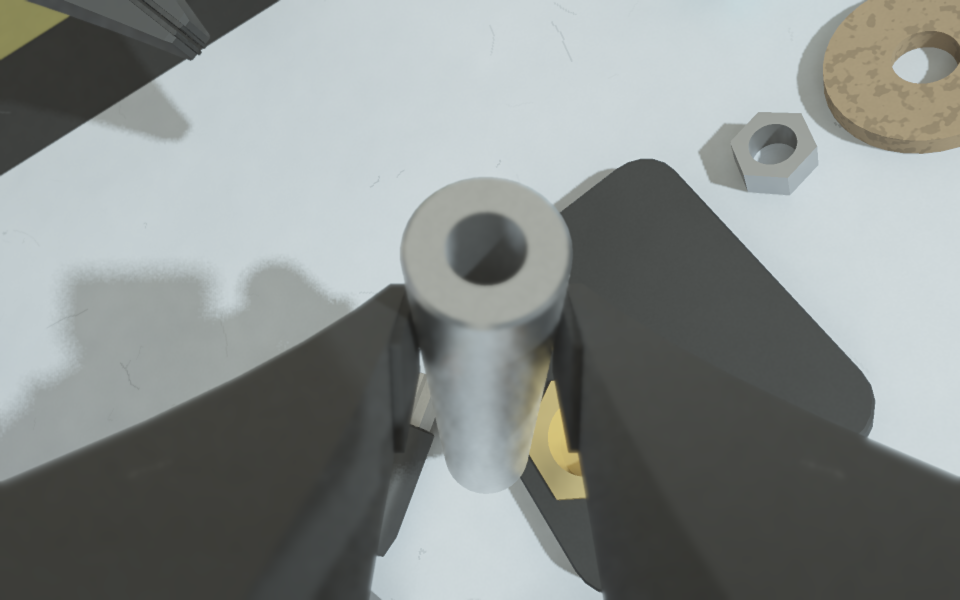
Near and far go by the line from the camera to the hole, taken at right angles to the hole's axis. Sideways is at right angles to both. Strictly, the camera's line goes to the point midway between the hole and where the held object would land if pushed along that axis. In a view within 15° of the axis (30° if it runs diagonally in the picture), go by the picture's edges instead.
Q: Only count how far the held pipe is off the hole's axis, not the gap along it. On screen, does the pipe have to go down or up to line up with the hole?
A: Up

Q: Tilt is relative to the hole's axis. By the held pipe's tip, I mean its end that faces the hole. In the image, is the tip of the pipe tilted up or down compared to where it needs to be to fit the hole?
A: down

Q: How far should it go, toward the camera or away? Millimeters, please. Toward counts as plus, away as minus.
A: +12.8 mm

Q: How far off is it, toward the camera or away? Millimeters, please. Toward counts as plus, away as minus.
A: -12.8 mm

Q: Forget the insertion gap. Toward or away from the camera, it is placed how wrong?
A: Too far away from the camera

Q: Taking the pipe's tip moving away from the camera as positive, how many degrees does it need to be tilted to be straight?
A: -19°

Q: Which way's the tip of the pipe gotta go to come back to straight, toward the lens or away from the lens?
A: Toward

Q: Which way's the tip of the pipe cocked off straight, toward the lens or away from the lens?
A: Away
